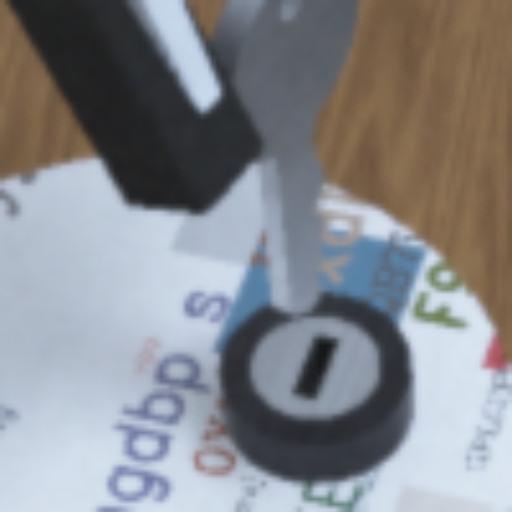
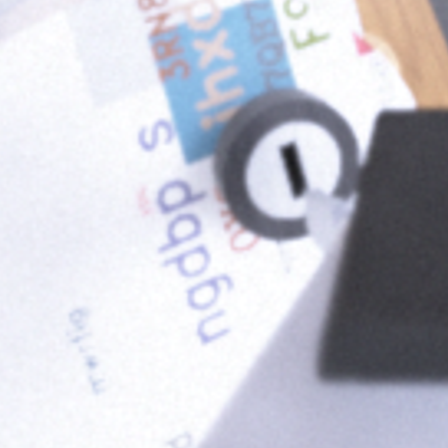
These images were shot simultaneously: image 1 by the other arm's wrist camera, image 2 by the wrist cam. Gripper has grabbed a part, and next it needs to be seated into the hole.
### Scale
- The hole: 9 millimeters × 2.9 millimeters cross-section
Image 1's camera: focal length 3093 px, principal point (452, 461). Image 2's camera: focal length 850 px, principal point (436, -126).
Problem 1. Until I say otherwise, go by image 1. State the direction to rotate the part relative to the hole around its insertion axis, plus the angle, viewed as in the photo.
counterclockwise, 16°
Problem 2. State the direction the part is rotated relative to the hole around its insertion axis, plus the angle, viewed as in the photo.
clockwise, 16°
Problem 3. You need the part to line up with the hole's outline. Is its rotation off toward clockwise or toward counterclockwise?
It's off toward clockwise.
